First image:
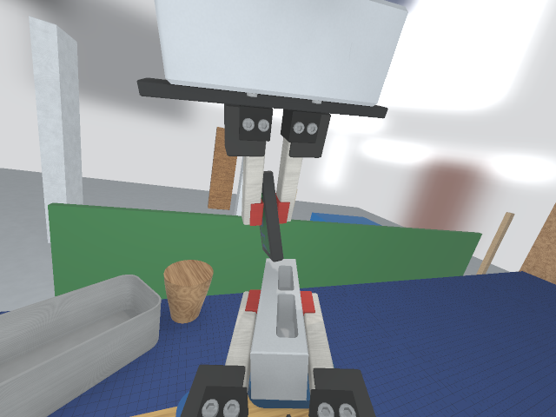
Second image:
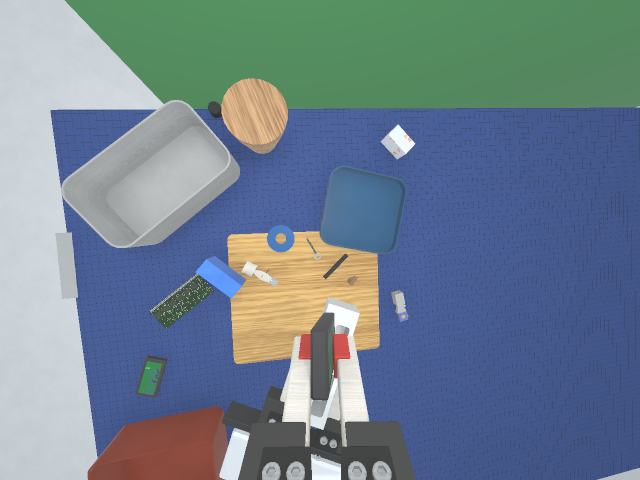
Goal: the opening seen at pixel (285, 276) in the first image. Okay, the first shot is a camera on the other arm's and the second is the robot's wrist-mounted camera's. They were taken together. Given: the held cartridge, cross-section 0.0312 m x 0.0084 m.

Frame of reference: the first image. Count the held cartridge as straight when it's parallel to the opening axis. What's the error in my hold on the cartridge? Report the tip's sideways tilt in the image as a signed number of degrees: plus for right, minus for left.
8°
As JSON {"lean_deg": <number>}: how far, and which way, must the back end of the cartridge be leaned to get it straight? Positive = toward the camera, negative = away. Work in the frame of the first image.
{"lean_deg": 5}
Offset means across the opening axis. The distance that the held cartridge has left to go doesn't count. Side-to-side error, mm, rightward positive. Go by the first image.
-9.9 mm
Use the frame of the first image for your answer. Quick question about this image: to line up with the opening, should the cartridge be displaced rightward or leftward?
It should be displaced rightward.
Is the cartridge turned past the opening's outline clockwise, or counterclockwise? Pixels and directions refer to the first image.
counterclockwise
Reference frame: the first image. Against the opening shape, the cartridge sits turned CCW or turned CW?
CCW
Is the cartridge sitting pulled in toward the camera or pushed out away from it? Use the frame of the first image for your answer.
Pushed out away from the camera, 10.7 mm.
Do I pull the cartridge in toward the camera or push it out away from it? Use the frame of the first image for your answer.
Pull it in toward the camera, 10.7 mm.
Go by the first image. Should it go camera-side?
Yes.
